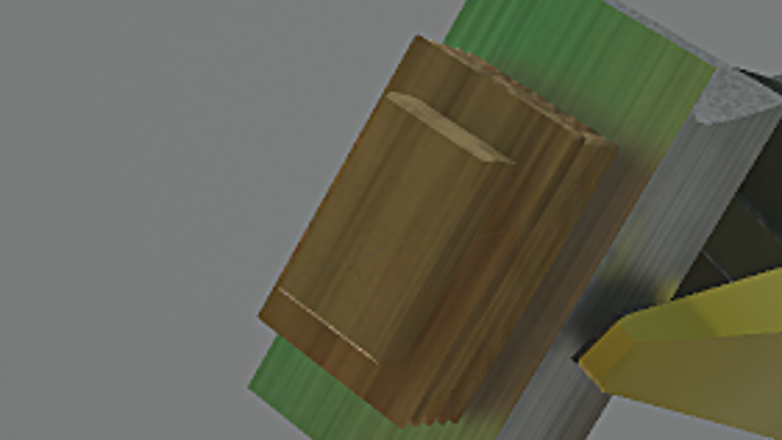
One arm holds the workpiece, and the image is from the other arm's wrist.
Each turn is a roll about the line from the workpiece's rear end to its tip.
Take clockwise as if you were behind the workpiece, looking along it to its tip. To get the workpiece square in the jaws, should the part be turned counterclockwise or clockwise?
counterclockwise

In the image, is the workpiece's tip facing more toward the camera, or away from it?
toward

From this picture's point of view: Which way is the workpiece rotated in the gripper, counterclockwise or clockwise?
counterclockwise
